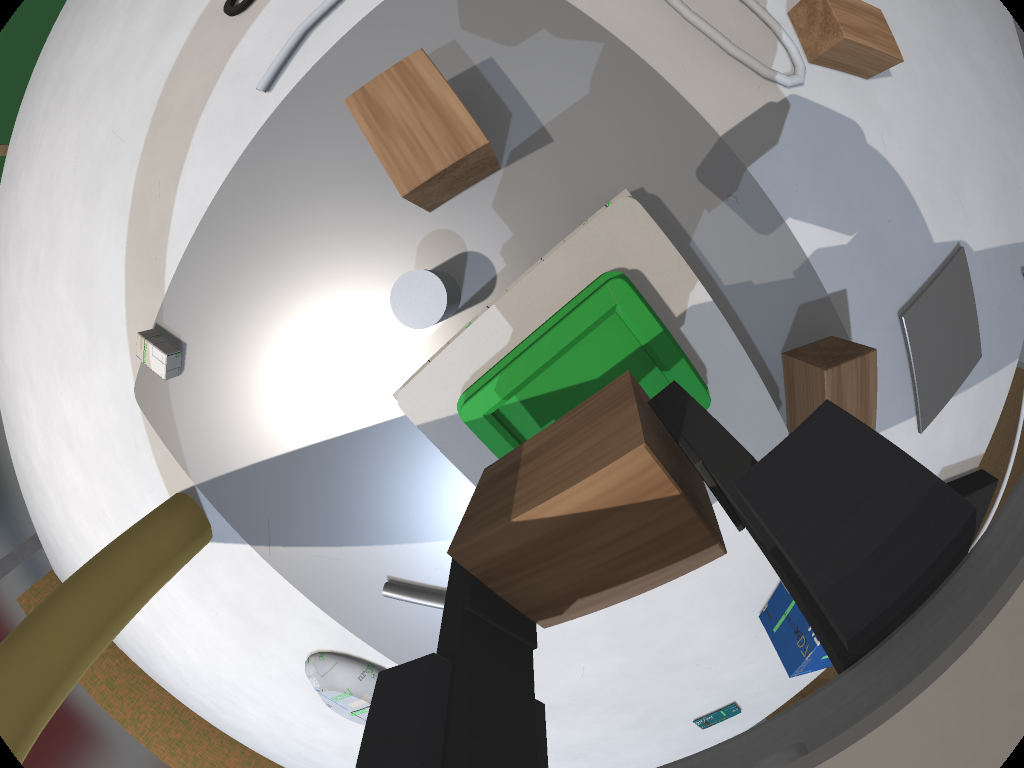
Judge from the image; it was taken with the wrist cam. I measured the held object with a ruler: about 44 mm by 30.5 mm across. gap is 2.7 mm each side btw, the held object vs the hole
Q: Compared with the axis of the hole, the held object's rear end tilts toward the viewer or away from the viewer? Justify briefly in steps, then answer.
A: If it were straight, the held object would be seen about 29° from end-on
It's seen about 35° from end-on
Its rear end leans 35 - 29 = 6° away from the viewer, so its leading end points toward the viewer
Final answer: Away
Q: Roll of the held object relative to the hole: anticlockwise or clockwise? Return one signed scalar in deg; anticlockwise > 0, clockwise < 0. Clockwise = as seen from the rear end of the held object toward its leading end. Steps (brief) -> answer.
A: Across its leading end, its midline runs from (523,506) to (665,419)
Matched to the hole, that would run from (523,506) to (665,418)
So it's rolled about 0°
Final answer: 0
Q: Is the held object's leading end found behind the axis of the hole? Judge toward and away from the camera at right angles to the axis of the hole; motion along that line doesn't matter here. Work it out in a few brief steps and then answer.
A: Leading end at (589,467), hole at (589,409)
Gap along the axis ≈ 26.9 mm
Pushed straight in, it lands at (580,426)
Its miss has a component of 14.4 px away from the viewer
Scale that way ≈ 3.03 px/mm
Offset = 14.4 / 3.03 = 4.8 mm
Final answer: Yes
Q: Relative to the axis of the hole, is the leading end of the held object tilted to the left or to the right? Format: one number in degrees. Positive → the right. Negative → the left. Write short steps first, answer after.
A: Leading end at (589,467)
30 mm back along its center line: (584,559)
If it were straight, that would be at (606,544)
The difference has a component of 25.4 px to the left
At about 5.56 px/mm, that's 25.4 / 5.56 = 4.6 mm
Its rear end leans asin(4.6 / 30) = 9° that way, so its leading end points to the right
Final answer: 9
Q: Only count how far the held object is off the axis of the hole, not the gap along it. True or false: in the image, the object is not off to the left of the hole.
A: False
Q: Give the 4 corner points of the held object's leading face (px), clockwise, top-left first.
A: (484,467), (628,369), (696,462), (558,539)
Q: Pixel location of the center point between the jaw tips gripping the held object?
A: (584,497)
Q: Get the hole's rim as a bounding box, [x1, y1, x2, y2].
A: [490, 311, 684, 493]
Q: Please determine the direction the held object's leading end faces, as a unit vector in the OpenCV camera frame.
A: [0.19, -0.38, 0.90]
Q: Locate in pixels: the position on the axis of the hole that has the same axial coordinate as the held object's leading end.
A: (601,446)
